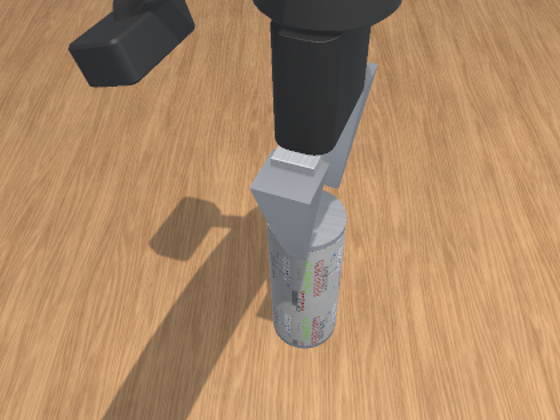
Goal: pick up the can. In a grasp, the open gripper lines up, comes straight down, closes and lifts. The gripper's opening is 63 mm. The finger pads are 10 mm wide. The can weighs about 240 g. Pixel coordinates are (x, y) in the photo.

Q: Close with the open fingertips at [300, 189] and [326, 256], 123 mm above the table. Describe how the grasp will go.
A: It's held firmly, and lifts cleanly.
